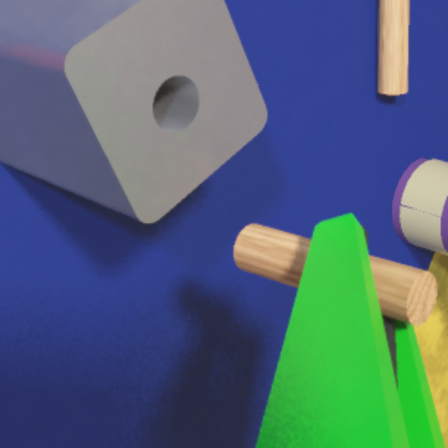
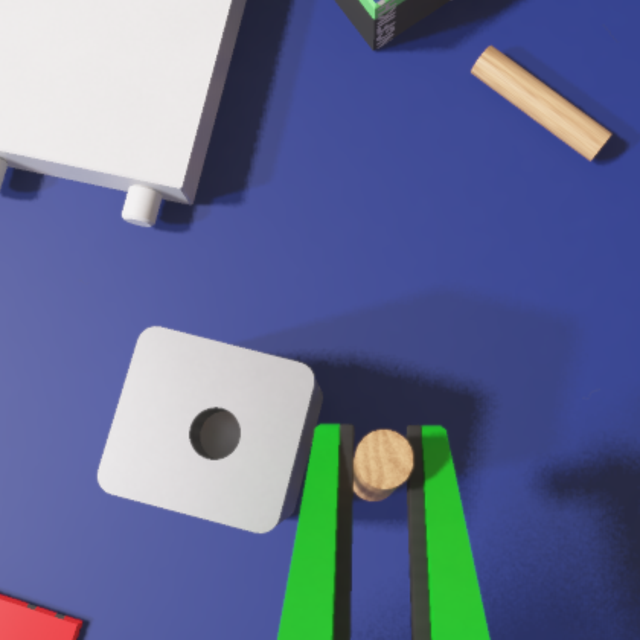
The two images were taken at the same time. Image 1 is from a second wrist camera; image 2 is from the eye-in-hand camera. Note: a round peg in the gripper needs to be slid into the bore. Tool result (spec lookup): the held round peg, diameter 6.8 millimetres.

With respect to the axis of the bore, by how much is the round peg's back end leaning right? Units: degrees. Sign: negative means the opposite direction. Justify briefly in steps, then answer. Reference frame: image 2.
Tip at [373, 477]
20 mm back along its center line: [380, 465]
If it were straight, that would be at [376, 479]
The difference has a component of 4.4 px right
At about 7.94 px/mm, that's 4.4 / 7.94 = 0.6 mm
Its back end leans asin(0.6 / 20) = 2° that way, so its tip points left
Final answer: 2
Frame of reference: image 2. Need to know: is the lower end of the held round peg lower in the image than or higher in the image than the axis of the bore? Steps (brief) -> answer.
Tip at [373, 477], bore at [214, 433]
Gap along the axis ≈ 3.2 mm
Pushed straight in, it lands at [373, 477]
Its miss has a component of 43.6 px down in the image
Scale that way ≈ 6.88 px/mm
Offset = 43.6 / 6.88 = 6.3 mm
Final answer: Lower
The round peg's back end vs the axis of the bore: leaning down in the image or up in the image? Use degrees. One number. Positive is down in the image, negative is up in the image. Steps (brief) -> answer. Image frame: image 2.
Tip at [373, 477]
20 mm back along its center line: [380, 465]
If it were straight, that would be at [376, 479]
The difference has a component of 13.2 px up in the image
At about 8.17 px/mm, that's 13.2 / 8.17 = 1.6 mm
Its back end leans asin(1.6 / 20) = 5° that way, so its tip points down in the image
Final answer: -5
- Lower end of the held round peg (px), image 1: [250, 247]
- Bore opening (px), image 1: [176, 104]
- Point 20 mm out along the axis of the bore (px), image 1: [278, 131]
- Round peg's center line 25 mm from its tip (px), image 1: [392, 289]
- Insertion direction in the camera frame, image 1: [-0.72, -0.13, 0.68]
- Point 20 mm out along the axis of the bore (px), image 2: [193, 428]
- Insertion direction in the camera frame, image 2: [0.01, 0.23, 0.97]
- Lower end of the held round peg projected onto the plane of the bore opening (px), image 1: [235, 241]
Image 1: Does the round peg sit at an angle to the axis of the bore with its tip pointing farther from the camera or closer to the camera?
Closer
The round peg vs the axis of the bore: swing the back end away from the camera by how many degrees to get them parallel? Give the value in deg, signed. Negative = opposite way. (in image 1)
-3
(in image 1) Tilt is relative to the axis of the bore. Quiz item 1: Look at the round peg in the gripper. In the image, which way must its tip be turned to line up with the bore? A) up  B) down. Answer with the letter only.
A
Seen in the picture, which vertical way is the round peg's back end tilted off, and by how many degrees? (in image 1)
Up, 4°
